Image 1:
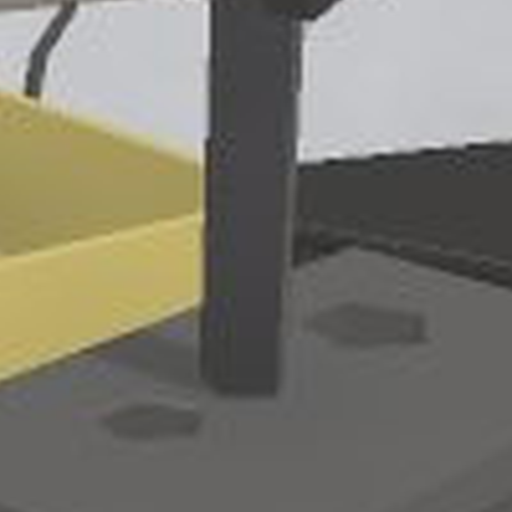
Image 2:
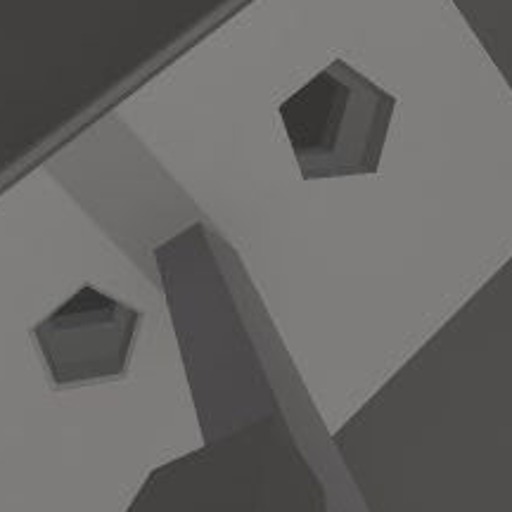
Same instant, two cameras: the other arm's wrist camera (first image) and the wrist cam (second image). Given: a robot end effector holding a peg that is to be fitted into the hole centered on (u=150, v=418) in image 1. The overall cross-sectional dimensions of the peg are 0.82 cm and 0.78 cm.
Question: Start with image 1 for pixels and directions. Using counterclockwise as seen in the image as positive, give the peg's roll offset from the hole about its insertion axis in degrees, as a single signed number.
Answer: -7

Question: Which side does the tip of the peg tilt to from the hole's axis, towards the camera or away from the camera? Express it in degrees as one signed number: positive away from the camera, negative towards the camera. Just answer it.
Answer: 8

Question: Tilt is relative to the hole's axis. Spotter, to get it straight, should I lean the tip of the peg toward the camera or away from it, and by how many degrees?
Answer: Toward the camera, 8°

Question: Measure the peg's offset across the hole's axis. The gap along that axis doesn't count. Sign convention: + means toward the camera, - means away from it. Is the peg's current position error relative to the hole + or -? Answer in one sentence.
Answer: The error is -.

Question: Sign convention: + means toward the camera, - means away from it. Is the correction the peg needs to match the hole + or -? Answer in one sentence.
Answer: The correction is +.

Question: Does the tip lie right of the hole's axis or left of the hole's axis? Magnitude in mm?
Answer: Right, 8.5 mm
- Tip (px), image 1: (244, 378)
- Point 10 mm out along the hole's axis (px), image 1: (151, 312)
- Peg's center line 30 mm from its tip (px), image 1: (257, 76)
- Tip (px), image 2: (194, 262)
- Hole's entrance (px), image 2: (88, 338)
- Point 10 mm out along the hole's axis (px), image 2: (93, 383)
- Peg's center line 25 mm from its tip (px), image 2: (248, 408)
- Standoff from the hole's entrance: 0.6 mm
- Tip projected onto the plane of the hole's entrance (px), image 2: (193, 260)
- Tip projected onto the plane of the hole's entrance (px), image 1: (244, 384)

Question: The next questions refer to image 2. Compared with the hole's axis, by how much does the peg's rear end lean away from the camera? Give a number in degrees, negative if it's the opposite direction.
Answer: 7

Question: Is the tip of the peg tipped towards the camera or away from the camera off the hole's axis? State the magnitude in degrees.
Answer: Towards, 7°
